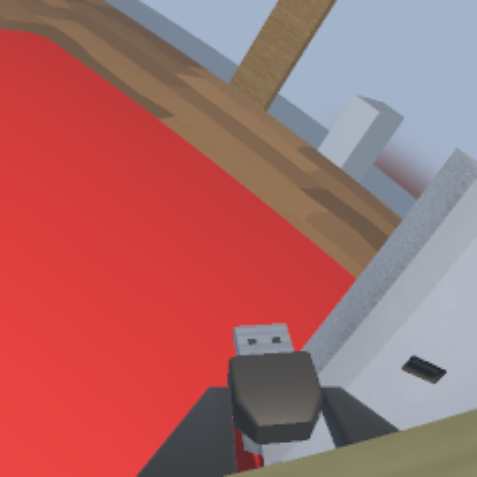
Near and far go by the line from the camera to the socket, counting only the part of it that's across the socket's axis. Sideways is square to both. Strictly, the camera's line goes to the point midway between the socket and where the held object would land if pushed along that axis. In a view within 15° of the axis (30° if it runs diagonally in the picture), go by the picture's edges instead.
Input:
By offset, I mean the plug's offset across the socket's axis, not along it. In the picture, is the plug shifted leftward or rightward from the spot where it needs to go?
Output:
It's shifted leftward.
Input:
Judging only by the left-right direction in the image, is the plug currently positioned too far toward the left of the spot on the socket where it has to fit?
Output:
Yes
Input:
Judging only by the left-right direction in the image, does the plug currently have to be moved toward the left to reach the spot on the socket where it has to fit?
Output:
No
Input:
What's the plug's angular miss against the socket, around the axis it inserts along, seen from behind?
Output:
28 degrees counterclockwise
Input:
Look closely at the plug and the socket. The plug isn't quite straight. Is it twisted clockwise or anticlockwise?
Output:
anticlockwise
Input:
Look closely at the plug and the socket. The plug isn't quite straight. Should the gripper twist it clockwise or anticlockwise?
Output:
clockwise
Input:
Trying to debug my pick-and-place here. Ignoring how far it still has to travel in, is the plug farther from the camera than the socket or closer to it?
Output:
Closer
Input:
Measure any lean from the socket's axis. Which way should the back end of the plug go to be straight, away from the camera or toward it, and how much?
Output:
Toward the camera, 3 degrees.
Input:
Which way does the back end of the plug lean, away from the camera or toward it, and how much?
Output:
Away from the camera, 3 degrees.
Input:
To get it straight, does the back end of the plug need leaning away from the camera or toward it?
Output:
Toward the camera
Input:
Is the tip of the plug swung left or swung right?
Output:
It's swung left.
